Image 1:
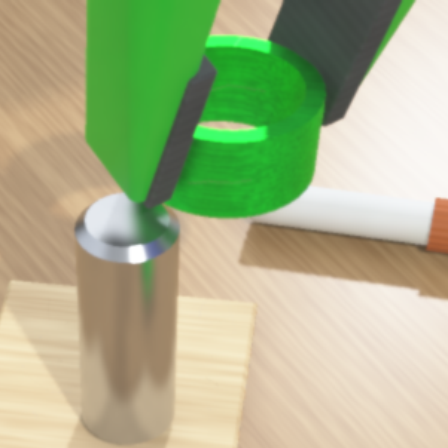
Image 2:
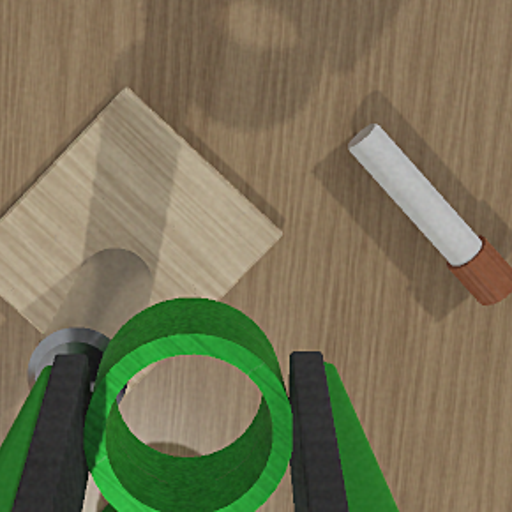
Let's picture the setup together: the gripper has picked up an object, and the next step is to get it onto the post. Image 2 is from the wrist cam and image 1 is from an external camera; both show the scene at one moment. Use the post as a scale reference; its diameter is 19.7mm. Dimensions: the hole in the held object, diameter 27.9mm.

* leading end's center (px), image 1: (222, 163)
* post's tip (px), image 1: (127, 219)
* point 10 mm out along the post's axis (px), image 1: (126, 176)
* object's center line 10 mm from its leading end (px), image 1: (225, 118)
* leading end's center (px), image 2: (189, 386)
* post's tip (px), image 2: (75, 380)
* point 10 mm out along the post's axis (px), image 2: (64, 408)
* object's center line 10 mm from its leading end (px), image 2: (189, 414)
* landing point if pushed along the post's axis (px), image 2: (190, 379)
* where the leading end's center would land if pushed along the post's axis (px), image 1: (221, 175)
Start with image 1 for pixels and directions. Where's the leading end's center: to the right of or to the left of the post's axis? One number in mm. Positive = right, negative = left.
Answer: 17.5
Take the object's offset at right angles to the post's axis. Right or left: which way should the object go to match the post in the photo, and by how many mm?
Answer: Left, 17.5 mm
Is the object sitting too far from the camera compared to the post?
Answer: Yes
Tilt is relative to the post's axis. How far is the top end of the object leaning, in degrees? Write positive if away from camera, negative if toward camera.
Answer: +2°
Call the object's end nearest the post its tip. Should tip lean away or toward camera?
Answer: away
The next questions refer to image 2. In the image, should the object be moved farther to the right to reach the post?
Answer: No
